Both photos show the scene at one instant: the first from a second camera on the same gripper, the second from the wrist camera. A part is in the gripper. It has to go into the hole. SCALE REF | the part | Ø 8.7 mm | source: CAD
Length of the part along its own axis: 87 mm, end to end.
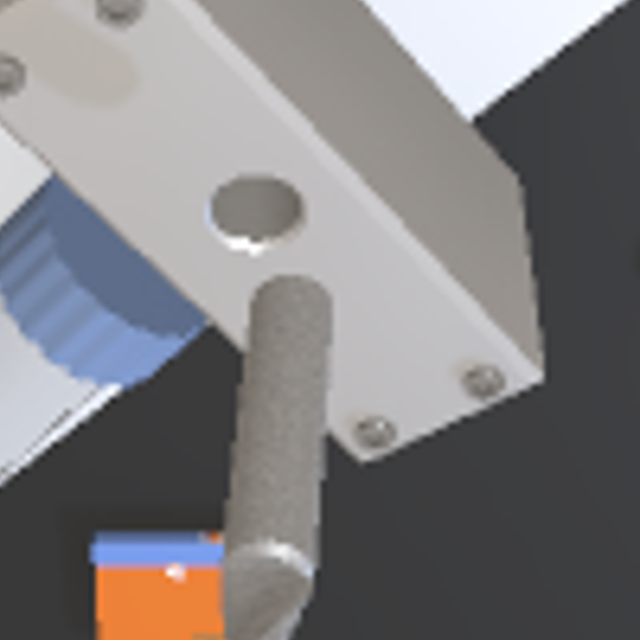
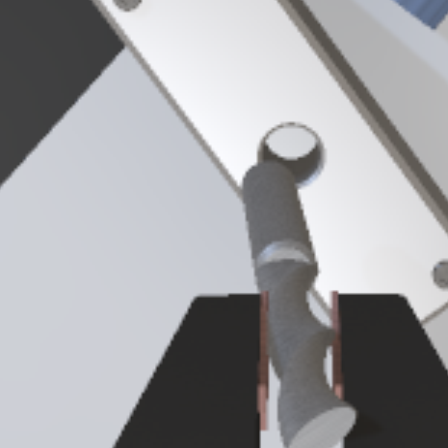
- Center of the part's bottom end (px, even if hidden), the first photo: (292, 301)
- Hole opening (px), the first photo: (255, 213)
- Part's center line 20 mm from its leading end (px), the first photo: (280, 434)
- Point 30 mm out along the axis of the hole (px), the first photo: (258, 419)
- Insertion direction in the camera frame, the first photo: [0.01, -0.73, 0.68]
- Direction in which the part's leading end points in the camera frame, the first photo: [0.09, -0.68, 0.73]
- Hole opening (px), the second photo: (291, 156)
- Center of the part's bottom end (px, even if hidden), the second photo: (268, 185)
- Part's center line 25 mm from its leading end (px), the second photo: (279, 237)
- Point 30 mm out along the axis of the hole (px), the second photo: (291, 197)
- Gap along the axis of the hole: 15.0 mm
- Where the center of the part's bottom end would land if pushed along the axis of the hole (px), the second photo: (269, 165)
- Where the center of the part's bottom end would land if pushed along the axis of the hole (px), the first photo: (289, 203)
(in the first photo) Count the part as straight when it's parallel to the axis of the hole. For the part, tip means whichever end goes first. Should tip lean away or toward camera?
toward
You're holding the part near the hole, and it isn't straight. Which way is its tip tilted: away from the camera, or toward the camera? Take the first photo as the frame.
away
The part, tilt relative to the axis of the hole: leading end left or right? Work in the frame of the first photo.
Right
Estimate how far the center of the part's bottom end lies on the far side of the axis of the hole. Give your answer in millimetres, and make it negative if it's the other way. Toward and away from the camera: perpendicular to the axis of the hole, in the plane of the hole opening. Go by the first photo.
-1.5
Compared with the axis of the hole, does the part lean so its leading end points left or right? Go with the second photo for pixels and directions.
Left
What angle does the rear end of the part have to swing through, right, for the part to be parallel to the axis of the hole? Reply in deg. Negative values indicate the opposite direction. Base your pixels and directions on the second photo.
-4.6
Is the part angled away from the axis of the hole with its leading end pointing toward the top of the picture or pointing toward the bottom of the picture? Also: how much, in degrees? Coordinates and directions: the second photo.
Up, 4.5 deg
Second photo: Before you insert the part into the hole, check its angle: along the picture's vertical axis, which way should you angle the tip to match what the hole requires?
Down
